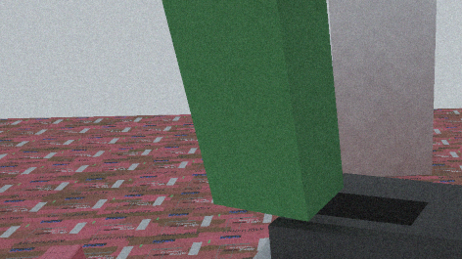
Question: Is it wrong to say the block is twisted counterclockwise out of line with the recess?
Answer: Yes
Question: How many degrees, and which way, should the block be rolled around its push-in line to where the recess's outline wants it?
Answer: 5° counterclockwise.
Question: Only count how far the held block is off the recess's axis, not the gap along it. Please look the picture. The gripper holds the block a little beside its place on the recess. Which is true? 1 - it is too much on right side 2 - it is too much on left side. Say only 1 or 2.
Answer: 2
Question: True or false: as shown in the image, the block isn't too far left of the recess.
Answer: False
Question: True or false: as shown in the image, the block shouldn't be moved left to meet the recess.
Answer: True
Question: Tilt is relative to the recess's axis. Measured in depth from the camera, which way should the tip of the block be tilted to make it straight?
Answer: Toward the camera
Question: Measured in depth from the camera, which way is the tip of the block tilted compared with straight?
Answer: Away from the camera
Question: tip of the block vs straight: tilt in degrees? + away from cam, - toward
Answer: +9°
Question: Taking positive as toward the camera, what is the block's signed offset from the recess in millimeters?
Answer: +2.6 mm
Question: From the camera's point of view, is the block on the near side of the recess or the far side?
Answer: The near side.
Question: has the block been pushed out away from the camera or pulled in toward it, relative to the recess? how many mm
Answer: pulled in toward the camera, 2.6 mm
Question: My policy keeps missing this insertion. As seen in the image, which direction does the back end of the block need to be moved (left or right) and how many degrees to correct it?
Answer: Right, 4 degrees
